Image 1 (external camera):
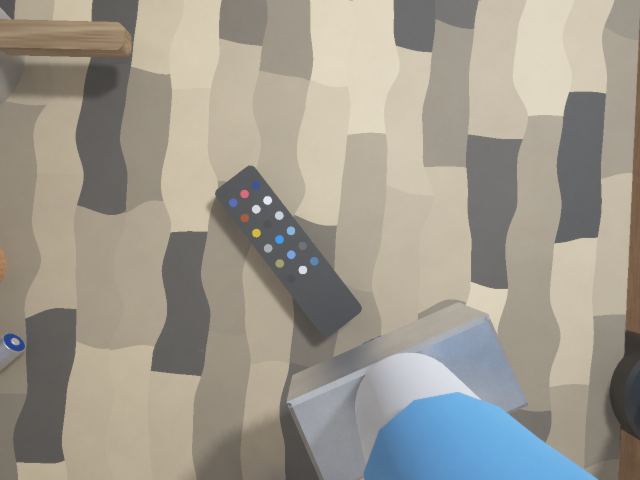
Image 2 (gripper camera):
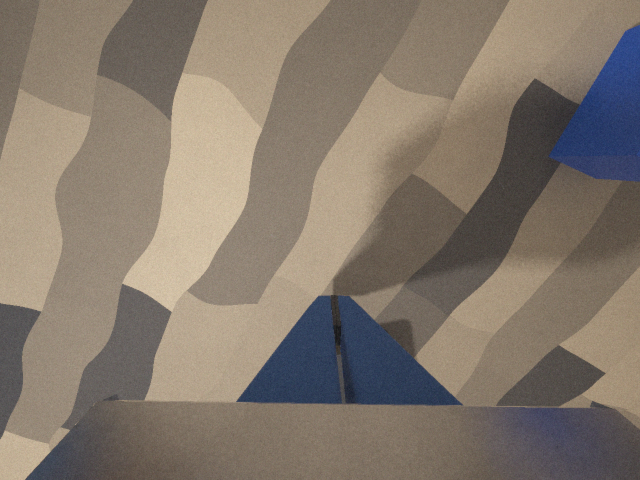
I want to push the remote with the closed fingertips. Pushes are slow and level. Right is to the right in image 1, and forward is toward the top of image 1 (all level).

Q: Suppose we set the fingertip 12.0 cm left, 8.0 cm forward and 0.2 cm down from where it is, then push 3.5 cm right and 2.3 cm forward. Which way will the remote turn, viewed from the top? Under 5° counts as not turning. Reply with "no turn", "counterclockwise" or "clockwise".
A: clockwise
